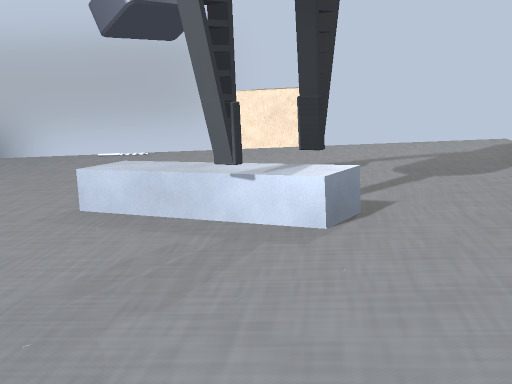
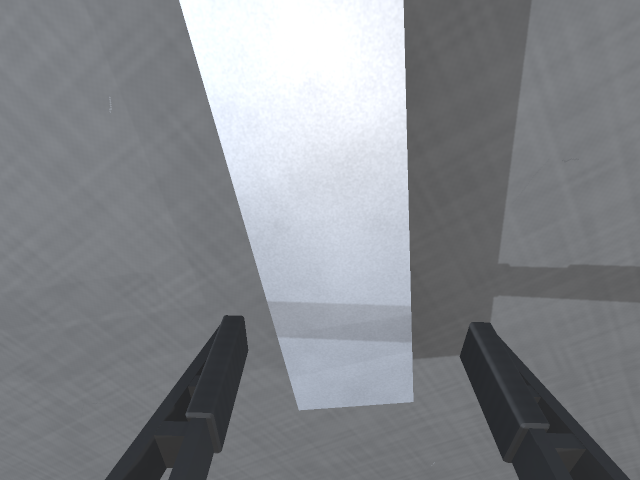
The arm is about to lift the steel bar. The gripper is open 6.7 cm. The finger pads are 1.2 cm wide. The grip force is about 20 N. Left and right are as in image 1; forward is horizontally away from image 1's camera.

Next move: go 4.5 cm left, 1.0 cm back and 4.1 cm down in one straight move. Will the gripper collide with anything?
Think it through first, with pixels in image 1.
Path of the gripper's tip: (273, 156) to (195, 235)
Height above the table: 3.3 cm to -0.8 cm
After 2.6 cm, a finger hits the steel bar at (286, 163).
Answer: Yes
